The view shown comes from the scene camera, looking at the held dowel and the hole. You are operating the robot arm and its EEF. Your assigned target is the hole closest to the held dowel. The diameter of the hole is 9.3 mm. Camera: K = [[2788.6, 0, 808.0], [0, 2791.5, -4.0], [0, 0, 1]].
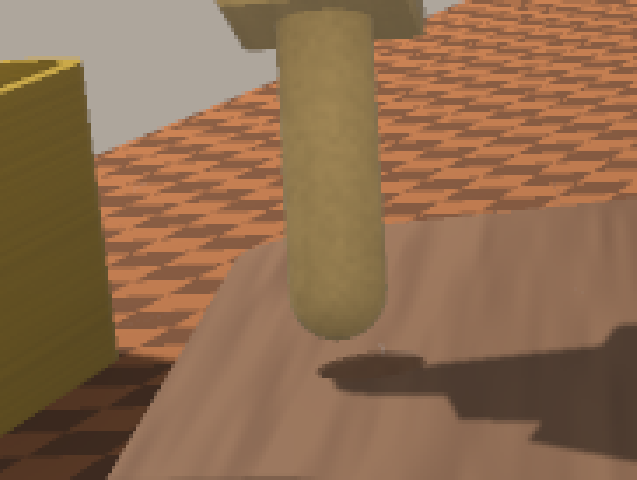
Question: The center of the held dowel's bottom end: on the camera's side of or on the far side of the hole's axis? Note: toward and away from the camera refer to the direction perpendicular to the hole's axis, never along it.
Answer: camera's side
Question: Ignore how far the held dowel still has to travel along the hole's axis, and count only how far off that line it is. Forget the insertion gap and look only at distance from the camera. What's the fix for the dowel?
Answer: Move it away from the camera.
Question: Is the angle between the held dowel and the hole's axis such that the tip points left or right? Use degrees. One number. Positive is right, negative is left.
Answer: -3
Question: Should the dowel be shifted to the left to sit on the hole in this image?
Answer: No
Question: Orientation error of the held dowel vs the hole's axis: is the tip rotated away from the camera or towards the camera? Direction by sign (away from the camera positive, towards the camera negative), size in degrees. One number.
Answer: -22
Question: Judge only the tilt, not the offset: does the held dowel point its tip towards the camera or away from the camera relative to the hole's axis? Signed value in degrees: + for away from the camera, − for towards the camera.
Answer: -22
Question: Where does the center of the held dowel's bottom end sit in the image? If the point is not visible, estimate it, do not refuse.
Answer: (340, 339)
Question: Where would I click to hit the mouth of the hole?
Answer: (373, 365)
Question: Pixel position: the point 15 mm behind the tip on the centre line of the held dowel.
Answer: (331, 171)
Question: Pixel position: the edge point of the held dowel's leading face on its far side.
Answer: (340, 342)
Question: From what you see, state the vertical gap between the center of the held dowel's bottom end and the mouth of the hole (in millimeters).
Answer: 3.4 mm
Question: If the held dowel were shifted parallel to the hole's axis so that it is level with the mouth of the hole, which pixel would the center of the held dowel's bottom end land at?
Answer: (345, 376)
